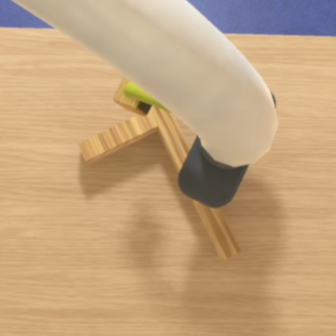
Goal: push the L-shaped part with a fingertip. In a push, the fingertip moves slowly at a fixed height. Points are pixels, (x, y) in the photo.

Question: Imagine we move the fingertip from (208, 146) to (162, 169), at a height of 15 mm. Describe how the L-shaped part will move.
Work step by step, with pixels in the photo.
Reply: In the photo, it goes mostly left.
The center of mass is at (169, 166).
The push's line passes through the center of mass.
Pushing left, through the center of mass, slides it with almost no turn.
Answer: It slides along with almost no turn.
